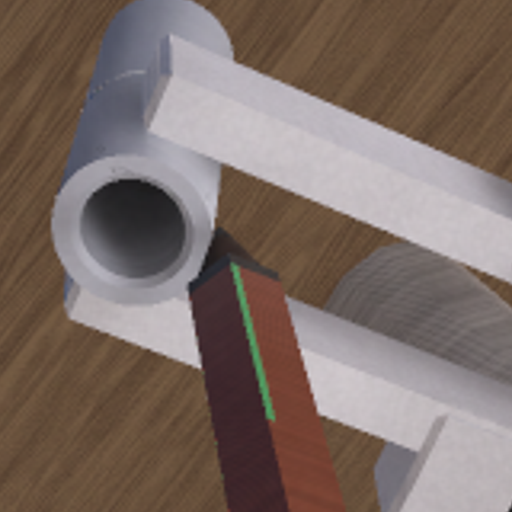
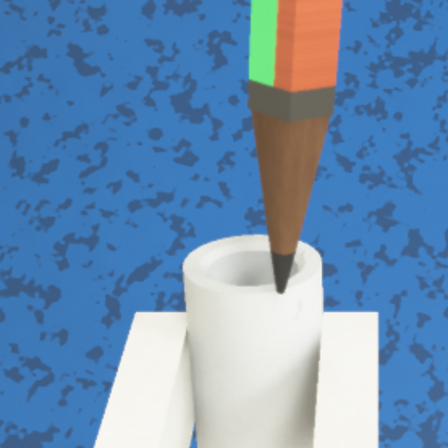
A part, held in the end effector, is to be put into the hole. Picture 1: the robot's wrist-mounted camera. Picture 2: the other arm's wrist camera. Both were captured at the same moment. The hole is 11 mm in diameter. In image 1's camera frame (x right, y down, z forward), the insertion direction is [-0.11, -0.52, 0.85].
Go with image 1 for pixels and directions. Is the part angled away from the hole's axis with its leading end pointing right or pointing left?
Left
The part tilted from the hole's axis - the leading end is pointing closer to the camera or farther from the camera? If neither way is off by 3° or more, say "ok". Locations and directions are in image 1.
Farther
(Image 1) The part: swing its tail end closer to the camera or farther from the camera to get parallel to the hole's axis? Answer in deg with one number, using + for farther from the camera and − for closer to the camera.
4
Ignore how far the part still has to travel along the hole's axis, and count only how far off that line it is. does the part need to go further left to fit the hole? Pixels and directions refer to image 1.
yes
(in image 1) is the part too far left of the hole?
no
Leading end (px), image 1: (219, 231)
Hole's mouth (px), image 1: (132, 231)
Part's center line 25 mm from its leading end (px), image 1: (237, 308)
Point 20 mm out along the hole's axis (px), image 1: (117, 302)
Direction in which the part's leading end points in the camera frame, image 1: [-0.23, -0.47, 0.85]
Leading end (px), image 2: (280, 291)
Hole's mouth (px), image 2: (252, 262)
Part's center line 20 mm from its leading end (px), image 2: (289, 130)
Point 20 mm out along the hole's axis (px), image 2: (244, 102)
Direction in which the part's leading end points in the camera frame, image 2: [-0.09, 0.84, 0.53]
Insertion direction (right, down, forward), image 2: [0.00, 0.88, 0.47]
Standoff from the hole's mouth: 0 mm
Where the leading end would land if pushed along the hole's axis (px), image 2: (280, 293)
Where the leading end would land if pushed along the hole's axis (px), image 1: (220, 231)
